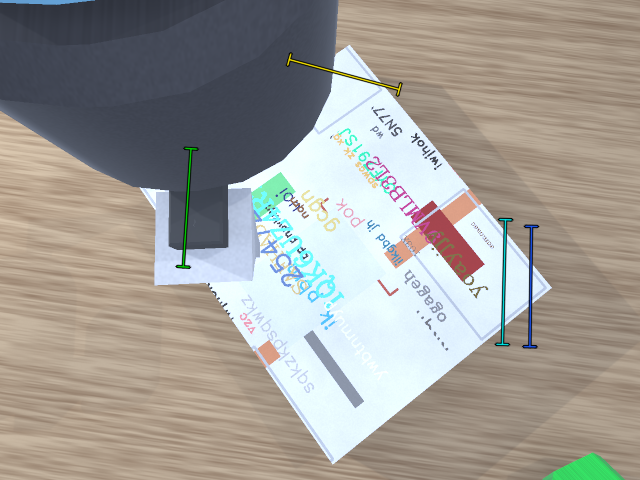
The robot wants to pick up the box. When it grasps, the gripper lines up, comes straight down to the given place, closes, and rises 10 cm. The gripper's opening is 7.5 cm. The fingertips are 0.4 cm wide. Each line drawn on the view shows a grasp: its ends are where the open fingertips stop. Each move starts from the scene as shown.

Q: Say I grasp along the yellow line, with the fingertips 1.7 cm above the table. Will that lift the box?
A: No.

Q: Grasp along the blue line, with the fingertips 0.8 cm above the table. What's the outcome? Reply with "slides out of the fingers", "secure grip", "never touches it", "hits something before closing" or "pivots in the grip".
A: slides out of the fingers

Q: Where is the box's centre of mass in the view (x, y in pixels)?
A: [340, 241]
